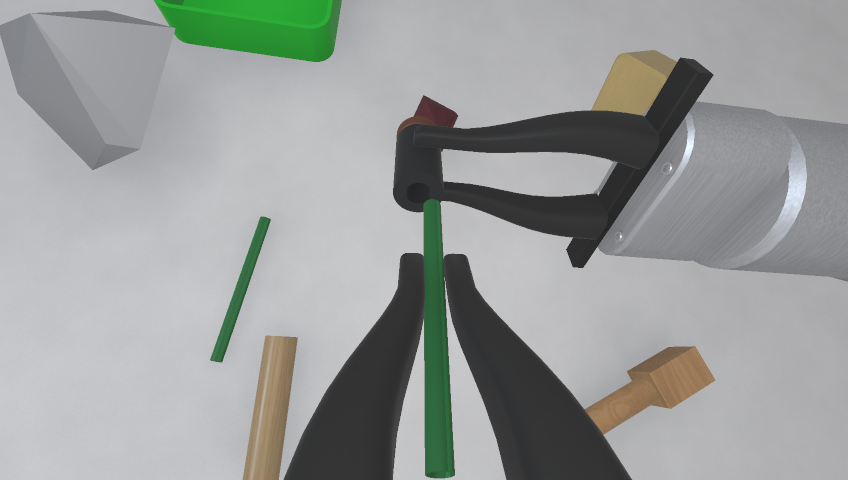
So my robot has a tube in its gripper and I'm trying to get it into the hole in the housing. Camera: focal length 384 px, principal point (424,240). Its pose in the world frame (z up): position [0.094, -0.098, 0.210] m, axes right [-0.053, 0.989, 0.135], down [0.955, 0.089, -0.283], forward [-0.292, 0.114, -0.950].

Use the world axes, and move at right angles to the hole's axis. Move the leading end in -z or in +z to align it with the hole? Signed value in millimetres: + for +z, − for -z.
-3.0

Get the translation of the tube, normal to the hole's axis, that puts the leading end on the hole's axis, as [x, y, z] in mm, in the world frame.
[1.5, -3.9, -3.0]

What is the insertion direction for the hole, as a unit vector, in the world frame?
[-0.89, 0.00, -0.45]

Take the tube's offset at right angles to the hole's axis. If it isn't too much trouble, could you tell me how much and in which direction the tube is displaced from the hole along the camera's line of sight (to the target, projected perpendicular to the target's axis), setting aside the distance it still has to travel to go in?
2.7 mm toward the camera

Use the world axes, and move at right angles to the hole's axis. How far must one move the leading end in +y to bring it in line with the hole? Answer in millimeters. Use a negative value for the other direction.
-3.9

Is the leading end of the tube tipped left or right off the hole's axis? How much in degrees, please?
Right, 1°

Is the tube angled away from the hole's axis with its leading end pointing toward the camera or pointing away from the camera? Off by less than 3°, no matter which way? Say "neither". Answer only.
neither
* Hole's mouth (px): (418,193)
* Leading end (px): (432,205)
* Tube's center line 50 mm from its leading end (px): (436,348)
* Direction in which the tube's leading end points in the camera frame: [0.00, -0.72, 0.69]

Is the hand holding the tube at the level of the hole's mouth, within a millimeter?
No
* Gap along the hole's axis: 9.7 mm
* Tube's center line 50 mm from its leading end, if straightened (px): (438,348)
